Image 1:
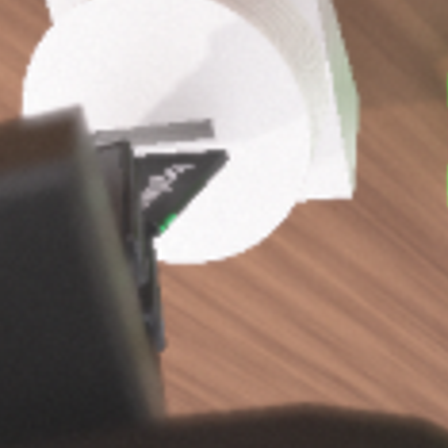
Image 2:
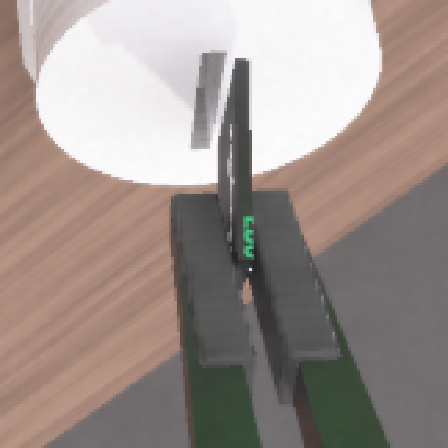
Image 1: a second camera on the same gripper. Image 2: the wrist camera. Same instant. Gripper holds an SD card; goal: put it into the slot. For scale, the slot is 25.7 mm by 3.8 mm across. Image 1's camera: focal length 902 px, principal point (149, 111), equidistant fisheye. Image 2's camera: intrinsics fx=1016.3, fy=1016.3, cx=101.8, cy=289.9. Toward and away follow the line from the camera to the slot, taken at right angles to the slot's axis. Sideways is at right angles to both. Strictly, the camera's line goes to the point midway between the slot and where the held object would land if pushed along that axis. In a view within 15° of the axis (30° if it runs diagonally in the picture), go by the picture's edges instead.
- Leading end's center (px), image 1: (164, 158)
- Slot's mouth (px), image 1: (145, 135)
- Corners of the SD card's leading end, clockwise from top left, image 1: (102, 156), (227, 148), (229, 160), (104, 167)
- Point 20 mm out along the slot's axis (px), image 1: (105, 186)
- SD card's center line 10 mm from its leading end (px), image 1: (141, 178)
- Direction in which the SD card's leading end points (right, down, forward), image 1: [0.38, -0.29, 0.88]
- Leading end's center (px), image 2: (232, 105)
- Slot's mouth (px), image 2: (206, 104)
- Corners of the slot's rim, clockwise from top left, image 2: (201, 52), (226, 51), (211, 149), (189, 150)
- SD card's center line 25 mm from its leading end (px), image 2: (233, 251)
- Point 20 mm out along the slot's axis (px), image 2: (220, 212)
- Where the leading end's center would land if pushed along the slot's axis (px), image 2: (229, 88)
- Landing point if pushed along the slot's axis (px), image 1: (169, 150)
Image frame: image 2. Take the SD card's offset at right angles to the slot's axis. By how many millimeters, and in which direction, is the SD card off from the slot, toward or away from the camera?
3.2 mm toward the camera
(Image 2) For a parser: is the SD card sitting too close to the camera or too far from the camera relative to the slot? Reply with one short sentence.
It is too close to the camera.
